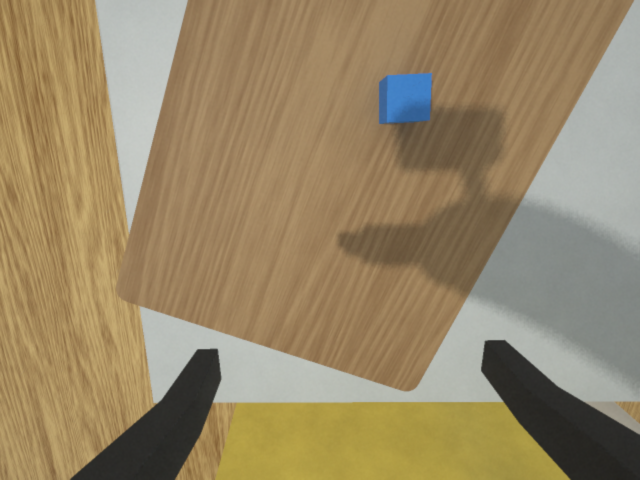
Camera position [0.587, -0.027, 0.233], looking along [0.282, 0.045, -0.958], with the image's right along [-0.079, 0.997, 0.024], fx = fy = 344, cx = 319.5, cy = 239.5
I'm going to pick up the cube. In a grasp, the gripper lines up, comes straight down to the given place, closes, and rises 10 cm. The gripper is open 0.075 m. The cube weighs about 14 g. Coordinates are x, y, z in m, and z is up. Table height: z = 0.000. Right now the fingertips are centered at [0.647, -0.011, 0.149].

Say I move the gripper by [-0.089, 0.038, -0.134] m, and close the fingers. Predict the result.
It's held firmly, and lifts cleanly.
